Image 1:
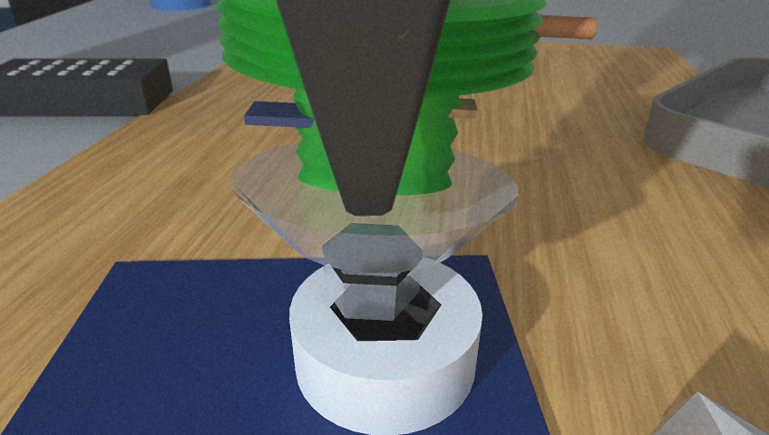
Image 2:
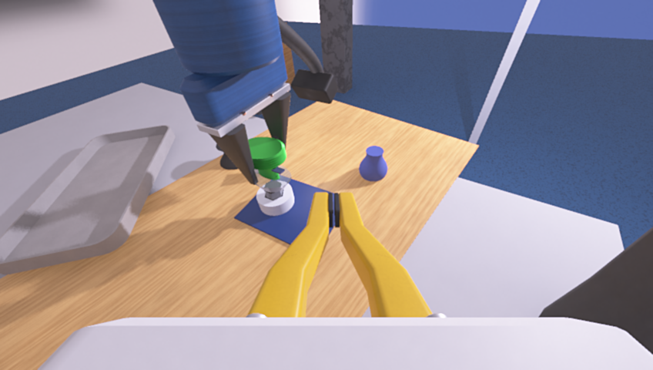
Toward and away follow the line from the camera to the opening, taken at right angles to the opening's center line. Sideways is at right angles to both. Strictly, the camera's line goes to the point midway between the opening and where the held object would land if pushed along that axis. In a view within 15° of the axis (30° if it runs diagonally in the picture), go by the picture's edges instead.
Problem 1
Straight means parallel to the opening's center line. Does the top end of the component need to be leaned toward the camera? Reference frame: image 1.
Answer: No
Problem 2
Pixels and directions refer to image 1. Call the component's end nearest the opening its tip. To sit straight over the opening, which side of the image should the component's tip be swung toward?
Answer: Right
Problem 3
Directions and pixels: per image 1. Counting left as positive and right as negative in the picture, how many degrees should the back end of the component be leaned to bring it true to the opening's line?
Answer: 2°
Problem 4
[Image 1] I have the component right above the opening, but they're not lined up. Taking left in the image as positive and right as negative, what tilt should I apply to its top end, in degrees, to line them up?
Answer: 2°
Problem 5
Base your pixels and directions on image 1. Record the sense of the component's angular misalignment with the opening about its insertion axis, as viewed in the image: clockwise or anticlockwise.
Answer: clockwise
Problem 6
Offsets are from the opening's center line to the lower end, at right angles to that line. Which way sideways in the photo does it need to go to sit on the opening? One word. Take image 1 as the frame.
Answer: right
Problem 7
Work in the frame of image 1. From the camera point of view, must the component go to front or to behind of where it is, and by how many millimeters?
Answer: To front, 2 mm
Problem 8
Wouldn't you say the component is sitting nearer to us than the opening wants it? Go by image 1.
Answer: No
